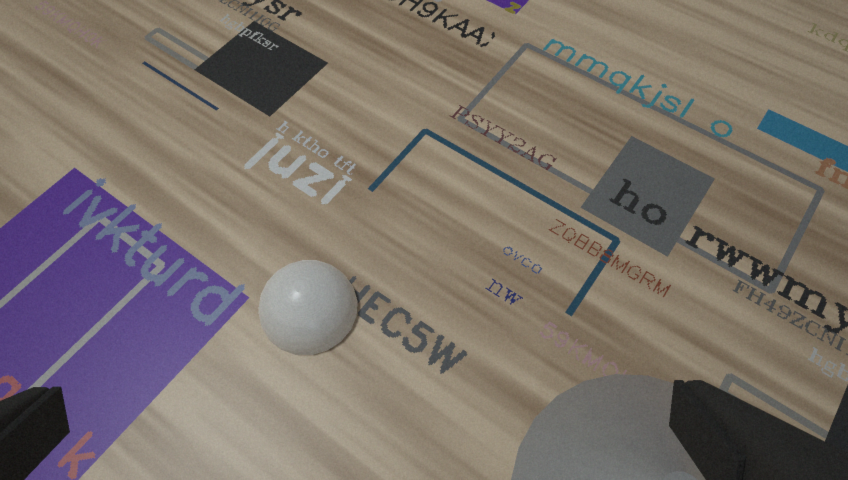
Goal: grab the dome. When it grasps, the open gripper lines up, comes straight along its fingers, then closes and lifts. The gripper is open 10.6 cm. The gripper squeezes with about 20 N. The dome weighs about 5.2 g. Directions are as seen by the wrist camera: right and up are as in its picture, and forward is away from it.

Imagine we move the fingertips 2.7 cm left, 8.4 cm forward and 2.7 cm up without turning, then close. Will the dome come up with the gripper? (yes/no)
no

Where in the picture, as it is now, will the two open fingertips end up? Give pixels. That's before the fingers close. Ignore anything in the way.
[137, 246] and [477, 243]

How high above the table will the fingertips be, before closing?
2.1 cm
